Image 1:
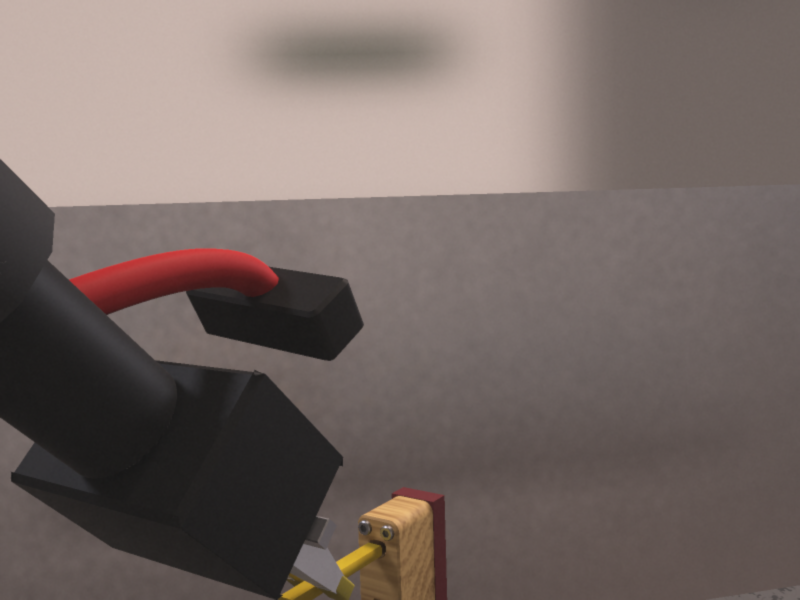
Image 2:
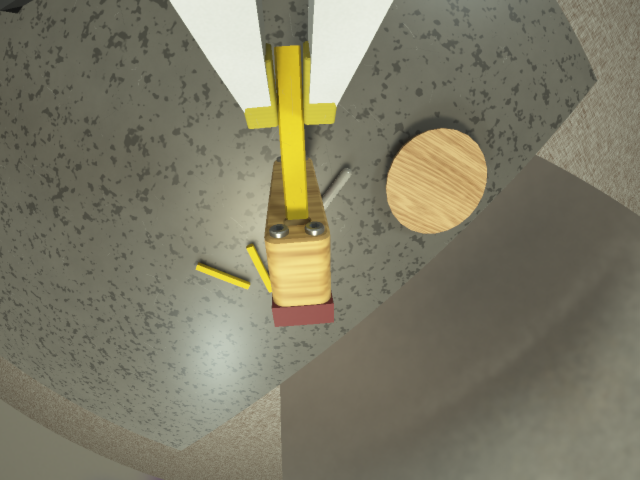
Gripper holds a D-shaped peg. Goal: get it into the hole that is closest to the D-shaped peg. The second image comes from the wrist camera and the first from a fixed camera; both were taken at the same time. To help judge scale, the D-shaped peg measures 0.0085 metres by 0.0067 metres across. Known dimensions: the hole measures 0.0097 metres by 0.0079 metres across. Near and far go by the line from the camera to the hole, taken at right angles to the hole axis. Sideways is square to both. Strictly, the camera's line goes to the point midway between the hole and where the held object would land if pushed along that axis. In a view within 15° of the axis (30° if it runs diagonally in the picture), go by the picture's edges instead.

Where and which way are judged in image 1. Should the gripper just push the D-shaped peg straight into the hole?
Yes. It's lined up and straight, so guide it straight in.
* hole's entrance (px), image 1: (377, 547)
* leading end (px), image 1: (374, 549)
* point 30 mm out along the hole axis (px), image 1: (336, 571)
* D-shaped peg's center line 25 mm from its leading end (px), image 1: (341, 569)
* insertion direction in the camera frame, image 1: [0.56, -0.12, 0.82]
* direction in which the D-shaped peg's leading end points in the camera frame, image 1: [0.56, -0.12, 0.82]
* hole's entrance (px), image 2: (297, 220)
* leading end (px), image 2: (297, 216)
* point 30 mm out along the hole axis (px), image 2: (292, 142)
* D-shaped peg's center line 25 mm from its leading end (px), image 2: (292, 151)
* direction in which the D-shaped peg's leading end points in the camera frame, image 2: [0.03, 0.86, 0.51]
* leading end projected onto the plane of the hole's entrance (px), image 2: (297, 220)
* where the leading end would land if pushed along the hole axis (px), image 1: (376, 547)
